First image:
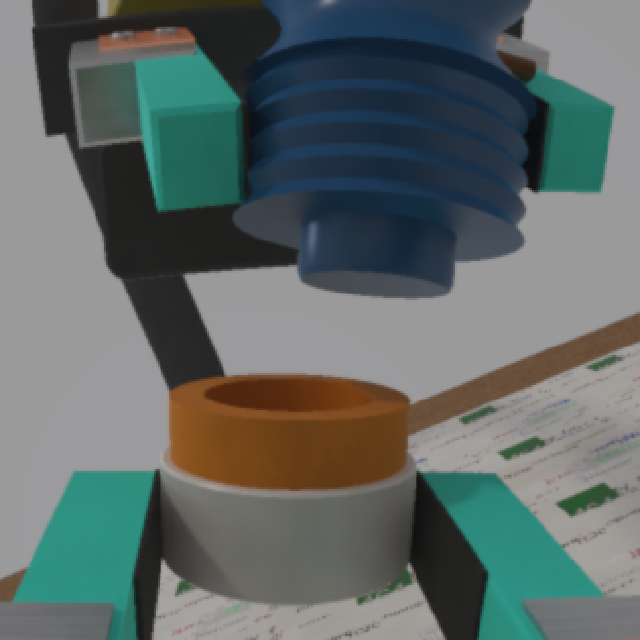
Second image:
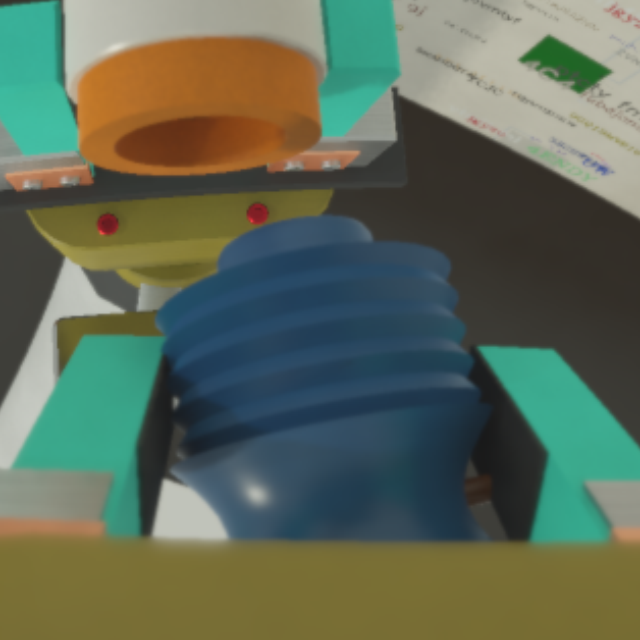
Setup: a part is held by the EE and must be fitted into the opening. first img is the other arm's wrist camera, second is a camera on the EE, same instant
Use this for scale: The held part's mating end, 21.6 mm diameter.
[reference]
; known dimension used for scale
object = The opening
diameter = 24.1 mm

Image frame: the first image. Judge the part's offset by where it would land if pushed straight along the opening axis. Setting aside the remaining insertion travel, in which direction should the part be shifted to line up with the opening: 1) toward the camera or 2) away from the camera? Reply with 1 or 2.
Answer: 1

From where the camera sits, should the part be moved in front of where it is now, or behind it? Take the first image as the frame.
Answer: in front

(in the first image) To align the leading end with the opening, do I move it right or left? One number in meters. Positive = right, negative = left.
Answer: -0.011

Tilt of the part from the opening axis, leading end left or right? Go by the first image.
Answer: left

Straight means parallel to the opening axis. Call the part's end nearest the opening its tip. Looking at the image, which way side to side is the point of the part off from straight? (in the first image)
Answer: Left

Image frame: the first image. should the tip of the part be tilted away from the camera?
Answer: yes

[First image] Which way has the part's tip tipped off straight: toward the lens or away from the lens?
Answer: Toward the lens, by 13°.
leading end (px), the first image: [375, 286]
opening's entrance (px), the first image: [289, 393]
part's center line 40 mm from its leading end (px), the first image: [389, 30]
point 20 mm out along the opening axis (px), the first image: [291, 250]
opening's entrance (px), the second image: [200, 143]
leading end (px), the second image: [293, 246]
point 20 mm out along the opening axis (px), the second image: [210, 285]
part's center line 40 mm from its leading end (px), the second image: [350, 537]
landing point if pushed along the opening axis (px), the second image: [284, 139]
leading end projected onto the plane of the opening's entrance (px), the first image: [371, 394]

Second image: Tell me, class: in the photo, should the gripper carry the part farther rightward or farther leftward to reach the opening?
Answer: It should carry it farther leftward.

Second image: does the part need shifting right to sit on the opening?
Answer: no
